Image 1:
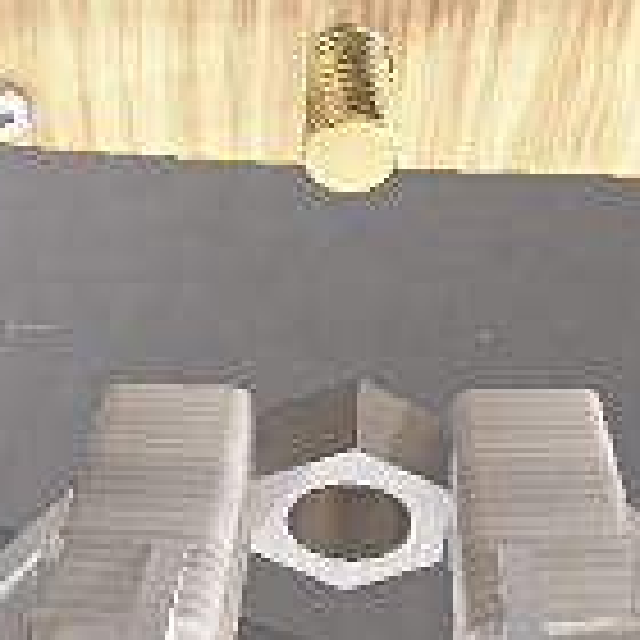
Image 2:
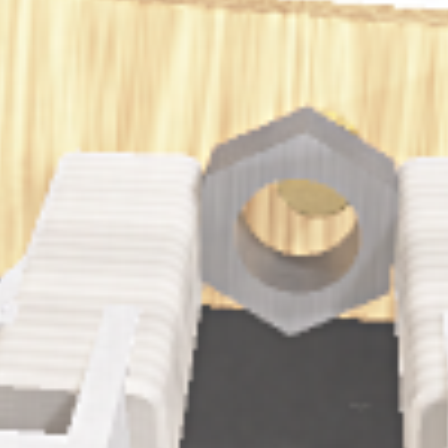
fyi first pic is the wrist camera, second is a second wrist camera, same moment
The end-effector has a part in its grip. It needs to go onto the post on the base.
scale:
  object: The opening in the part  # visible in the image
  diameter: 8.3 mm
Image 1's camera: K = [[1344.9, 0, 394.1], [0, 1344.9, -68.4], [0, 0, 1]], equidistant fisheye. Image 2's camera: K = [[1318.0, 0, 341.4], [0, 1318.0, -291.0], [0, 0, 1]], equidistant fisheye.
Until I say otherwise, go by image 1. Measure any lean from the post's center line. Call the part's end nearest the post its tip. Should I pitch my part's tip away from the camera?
No.
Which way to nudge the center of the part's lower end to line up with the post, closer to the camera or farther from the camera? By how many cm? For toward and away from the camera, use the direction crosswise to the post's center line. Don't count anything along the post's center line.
Closer, 0.4 cm
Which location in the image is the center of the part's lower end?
(351, 450)
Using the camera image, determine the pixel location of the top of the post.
(349, 158)
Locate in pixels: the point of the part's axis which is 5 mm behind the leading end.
(350, 503)
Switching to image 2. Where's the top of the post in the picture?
(317, 177)
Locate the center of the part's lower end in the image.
(300, 201)
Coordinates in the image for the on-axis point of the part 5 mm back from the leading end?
(298, 227)
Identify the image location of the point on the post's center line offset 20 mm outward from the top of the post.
(306, 237)
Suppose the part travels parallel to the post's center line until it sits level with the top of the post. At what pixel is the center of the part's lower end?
(316, 130)
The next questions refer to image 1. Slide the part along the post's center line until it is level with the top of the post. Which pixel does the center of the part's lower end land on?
(351, 198)
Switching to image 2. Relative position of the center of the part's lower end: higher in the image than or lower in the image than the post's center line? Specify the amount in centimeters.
Higher, 0.4 cm
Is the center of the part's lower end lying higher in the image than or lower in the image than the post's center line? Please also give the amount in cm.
Higher, 0.4 cm
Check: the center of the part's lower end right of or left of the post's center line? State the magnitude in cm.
0.0 cm
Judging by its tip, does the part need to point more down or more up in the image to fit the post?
down
